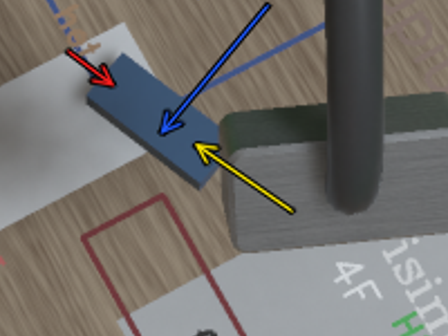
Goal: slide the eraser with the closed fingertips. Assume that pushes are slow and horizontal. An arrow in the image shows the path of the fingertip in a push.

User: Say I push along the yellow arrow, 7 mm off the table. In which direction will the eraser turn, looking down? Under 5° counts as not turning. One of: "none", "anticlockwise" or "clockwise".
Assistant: none
